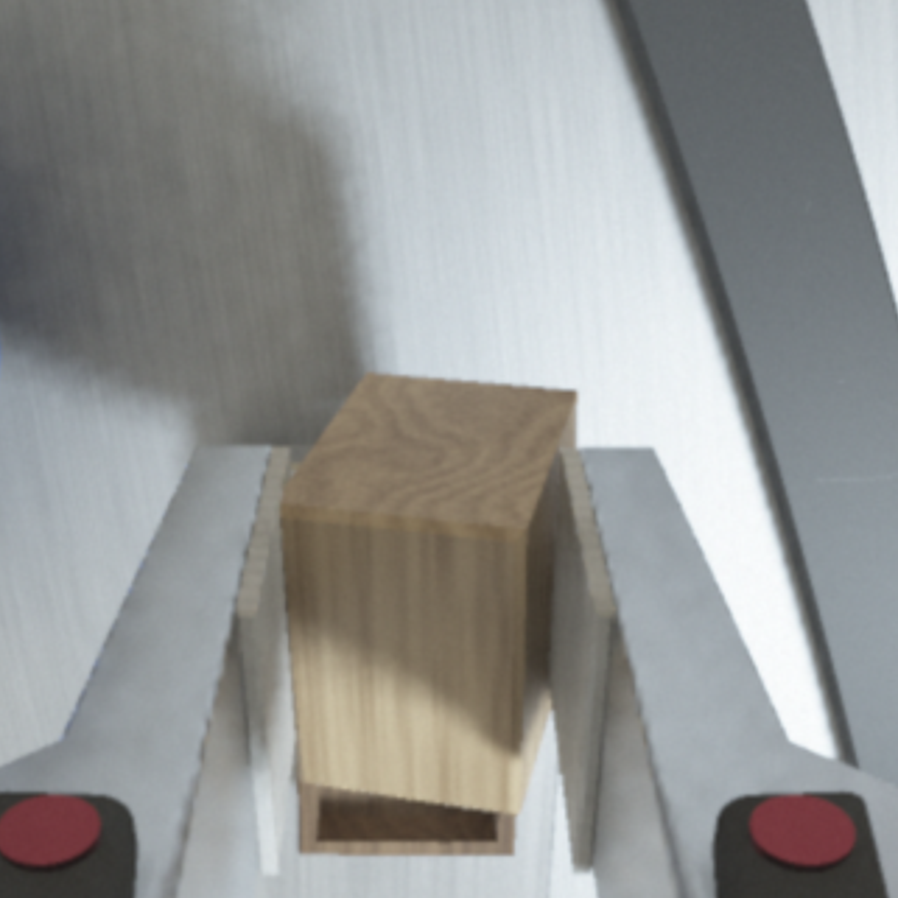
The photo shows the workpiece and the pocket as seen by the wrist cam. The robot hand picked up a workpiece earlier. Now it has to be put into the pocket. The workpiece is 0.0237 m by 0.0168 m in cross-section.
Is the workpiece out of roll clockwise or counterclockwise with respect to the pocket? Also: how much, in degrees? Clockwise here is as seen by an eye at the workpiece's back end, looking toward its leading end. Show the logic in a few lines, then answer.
Across its leading end, its midline runs from (383, 500) to (567, 519)
Matched to the pocket, that would run from (382, 499) to (567, 521)
So it's rolled about 1° counterclockwise
So: Counterclockwise, 1°

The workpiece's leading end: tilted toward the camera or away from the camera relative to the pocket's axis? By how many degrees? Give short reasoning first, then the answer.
Leading end at (474, 510)
20 mm back along its center line: (412, 645)
If it were straight, that would be at (492, 601)
The difference has a component of 42.2 px away from the camera
At about 13.34 px/mm, that's 42.2 / 13.34 = 3.2 mm
Its back end leans asin(3.2 / 20) = 9° that way, so its leading end points toward the camera
So: Toward, 9°

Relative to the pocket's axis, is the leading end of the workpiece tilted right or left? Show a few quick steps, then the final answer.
Leading end at (474, 510)
20 mm back along its center line: (412, 645)
If it were straight, that would be at (492, 601)
The difference has a component of 83.9 px left
At about 14.51 px/mm, that's 83.9 / 14.51 = 5.8 mm
Its back end leans asin(5.8 / 20) = 17° that way, so its leading end points right
So: Right

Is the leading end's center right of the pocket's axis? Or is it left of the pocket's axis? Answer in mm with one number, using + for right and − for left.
7.5

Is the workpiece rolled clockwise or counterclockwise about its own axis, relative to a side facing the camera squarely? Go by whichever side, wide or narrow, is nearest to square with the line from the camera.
Counterclockwise

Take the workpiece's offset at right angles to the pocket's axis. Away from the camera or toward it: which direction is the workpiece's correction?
Away from the camera.
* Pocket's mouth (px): (409, 731)
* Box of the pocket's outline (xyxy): [313, 608, 509, 842]
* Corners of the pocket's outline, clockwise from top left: (313, 608), (509, 610), (497, 842), (316, 841)
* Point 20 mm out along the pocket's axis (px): (414, 846)
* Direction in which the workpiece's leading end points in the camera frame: [0.24, -0.49, 0.84]
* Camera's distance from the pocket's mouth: 12.8 cm
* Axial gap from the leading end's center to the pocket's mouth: 6.4 mm
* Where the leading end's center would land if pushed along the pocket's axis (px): (469, 487)
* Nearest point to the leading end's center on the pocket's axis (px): (410, 764)
